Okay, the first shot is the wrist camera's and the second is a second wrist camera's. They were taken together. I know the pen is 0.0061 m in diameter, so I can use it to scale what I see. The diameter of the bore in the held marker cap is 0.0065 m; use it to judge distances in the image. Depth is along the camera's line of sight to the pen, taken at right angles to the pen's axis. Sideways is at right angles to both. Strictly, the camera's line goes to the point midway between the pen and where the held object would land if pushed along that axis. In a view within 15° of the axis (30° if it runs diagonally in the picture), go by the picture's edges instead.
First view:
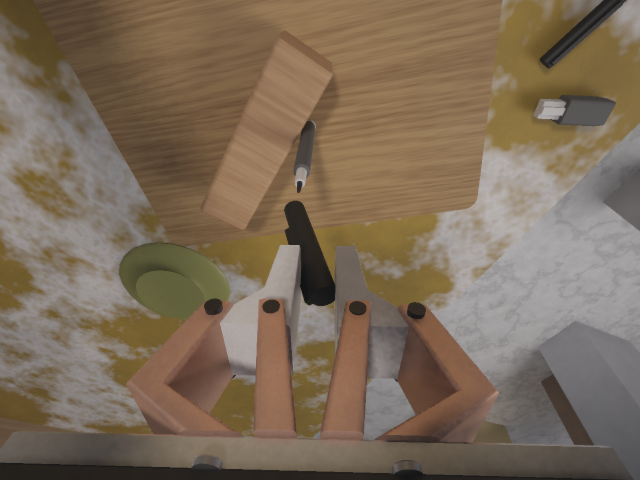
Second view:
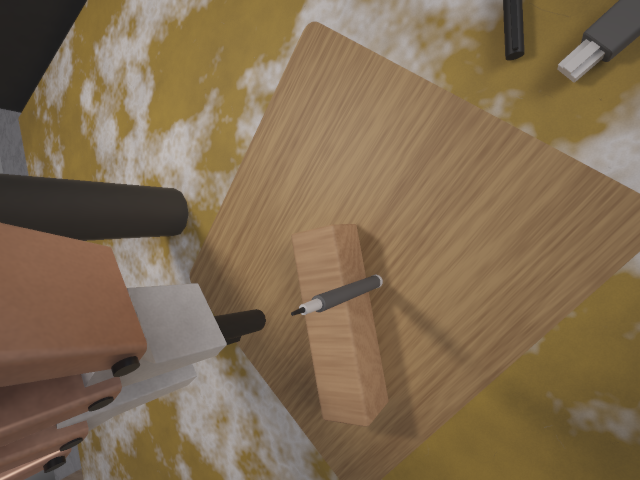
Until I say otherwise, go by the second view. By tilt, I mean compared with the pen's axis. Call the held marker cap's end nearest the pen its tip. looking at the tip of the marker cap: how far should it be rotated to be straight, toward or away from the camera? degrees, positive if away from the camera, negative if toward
-15°

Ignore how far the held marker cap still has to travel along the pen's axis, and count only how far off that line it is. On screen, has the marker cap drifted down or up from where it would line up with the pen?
Up

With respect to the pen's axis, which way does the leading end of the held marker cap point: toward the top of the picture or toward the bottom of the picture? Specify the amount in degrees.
4 degrees down

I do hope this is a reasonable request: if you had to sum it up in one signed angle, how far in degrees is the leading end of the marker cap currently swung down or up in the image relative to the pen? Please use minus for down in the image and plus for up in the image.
-4°

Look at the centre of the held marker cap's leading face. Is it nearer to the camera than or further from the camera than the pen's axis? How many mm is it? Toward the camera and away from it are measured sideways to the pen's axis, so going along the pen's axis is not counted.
1 mm further
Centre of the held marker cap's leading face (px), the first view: (294, 209)
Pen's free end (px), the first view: (298, 191)
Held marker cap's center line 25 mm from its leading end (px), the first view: (306, 243)
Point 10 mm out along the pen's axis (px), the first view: (296, 201)
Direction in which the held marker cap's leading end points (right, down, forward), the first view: [-0.25, -0.61, 0.75]
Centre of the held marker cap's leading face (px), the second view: (256, 320)
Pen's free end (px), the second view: (292, 313)
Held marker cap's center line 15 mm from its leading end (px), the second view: (236, 324)
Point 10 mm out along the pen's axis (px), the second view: (279, 319)
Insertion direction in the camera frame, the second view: [0.55, -0.05, 0.83]
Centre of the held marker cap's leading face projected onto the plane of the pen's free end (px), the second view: (288, 308)
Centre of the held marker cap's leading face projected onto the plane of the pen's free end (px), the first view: (298, 185)

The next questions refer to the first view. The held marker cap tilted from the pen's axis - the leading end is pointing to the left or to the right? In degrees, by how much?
16 degrees left

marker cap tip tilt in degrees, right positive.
-16

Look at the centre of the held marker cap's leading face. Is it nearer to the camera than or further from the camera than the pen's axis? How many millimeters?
3 mm nearer
